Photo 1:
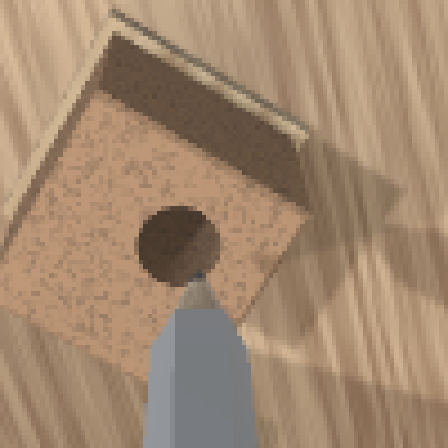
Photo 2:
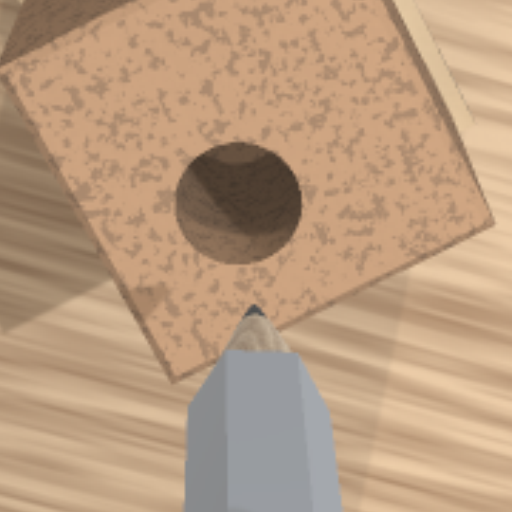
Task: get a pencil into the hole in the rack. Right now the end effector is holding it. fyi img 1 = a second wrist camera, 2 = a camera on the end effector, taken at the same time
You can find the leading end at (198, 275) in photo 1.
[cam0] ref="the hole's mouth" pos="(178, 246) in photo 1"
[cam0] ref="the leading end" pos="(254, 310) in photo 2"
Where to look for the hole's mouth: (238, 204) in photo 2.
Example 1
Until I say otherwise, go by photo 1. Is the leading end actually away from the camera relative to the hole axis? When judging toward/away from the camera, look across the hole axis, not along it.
no

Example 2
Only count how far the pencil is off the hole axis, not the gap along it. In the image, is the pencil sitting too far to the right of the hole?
Yes

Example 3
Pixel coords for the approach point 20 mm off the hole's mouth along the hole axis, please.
(177, 299)

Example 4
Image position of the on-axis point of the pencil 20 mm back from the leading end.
(199, 338)

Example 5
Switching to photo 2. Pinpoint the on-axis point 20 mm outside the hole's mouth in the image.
(240, 270)

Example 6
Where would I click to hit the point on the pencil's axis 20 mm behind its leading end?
(258, 395)

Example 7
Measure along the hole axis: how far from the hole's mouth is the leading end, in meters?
0.019 m

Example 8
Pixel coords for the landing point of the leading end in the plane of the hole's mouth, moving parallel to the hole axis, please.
(251, 243)

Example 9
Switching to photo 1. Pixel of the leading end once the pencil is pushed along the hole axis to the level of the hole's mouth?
(197, 226)
